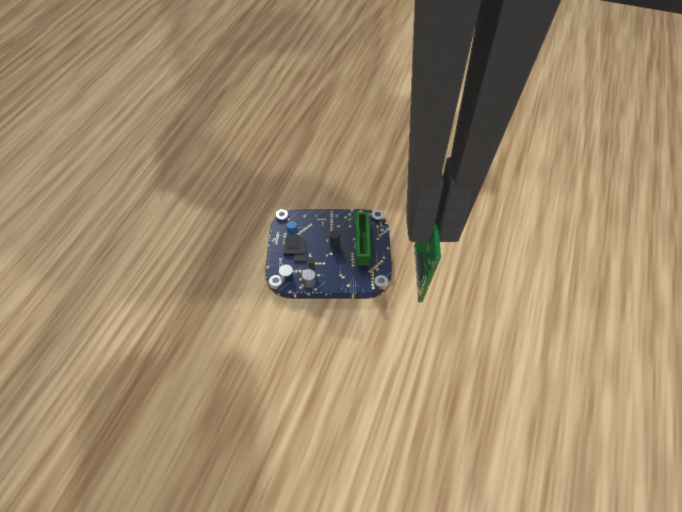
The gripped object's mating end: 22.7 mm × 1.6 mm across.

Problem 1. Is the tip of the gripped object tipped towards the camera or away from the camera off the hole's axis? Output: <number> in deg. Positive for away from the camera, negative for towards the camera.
+9

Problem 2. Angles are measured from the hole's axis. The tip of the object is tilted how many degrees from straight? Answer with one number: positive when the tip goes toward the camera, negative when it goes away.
-9°

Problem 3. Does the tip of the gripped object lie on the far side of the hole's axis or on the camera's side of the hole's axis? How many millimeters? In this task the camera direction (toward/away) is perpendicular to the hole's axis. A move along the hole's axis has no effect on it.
Camera's side, 48.5 mm

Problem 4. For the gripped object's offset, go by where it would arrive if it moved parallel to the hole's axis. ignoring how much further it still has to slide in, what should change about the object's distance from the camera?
make it farther

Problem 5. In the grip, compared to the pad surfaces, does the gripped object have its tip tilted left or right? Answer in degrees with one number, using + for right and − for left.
-2

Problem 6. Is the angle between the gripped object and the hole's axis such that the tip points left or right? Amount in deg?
Left, 3°

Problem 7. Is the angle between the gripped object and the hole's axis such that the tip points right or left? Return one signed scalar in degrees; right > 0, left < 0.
-3

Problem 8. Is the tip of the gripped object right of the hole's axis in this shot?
Yes

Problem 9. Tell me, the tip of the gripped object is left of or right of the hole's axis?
Right

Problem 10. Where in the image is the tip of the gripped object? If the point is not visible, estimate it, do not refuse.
(418, 273)

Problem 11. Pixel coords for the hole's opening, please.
(363, 233)

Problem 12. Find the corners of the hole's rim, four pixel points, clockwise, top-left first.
(359, 214), (366, 214), (367, 253), (359, 253)

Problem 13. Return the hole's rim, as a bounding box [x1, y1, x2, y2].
[359, 214, 367, 253]

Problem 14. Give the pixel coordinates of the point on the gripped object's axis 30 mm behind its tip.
(432, 231)

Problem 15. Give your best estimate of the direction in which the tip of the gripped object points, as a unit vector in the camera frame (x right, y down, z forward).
[-0.03, 0.46, 0.89]

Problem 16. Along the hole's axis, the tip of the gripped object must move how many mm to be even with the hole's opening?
39.4 mm

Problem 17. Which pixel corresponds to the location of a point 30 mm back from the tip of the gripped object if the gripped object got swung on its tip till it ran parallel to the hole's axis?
(428, 218)

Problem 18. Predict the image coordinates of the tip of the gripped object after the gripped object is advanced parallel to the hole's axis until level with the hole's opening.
(407, 327)
